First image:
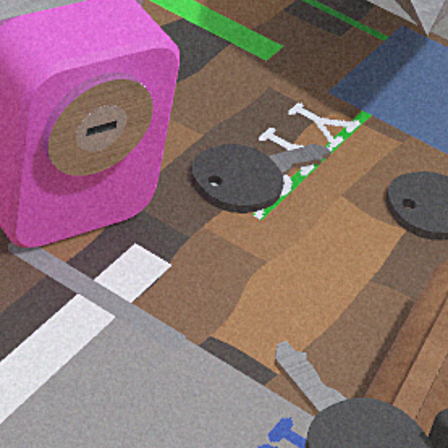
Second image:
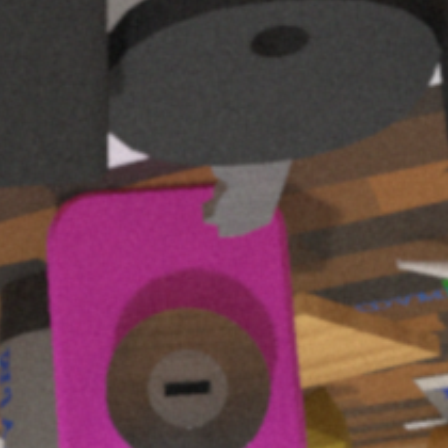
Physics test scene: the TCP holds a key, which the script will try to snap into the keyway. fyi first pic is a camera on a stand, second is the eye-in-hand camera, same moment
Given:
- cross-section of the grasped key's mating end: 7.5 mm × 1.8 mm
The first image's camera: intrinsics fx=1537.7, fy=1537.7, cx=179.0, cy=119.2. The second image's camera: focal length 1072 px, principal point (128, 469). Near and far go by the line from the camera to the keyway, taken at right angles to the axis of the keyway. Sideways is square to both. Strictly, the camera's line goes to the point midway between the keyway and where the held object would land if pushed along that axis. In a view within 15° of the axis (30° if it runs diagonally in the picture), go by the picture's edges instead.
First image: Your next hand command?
It's lined up and straight, so push it straight in.
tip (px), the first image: (281, 345)
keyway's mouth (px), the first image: (101, 128)
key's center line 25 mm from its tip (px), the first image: (354, 433)
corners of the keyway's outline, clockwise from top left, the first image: (86, 128), (117, 120), (115, 128), (85, 136)
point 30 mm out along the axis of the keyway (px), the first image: (167, 209)
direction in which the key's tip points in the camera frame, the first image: [-0.53, -0.59, 0.61]
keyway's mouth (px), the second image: (187, 388)
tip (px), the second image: (229, 227)
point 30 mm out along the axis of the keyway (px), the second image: (200, 341)
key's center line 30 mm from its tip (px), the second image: (264, 77)
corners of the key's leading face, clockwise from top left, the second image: (217, 220), (239, 218), (240, 235), (218, 237)
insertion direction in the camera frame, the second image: [0.00, 0.14, 0.99]
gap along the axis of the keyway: 74 mm
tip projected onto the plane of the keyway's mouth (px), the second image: (186, 389)
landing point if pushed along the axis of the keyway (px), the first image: (102, 127)
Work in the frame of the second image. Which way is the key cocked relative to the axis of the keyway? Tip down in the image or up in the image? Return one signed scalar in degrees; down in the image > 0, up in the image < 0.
0
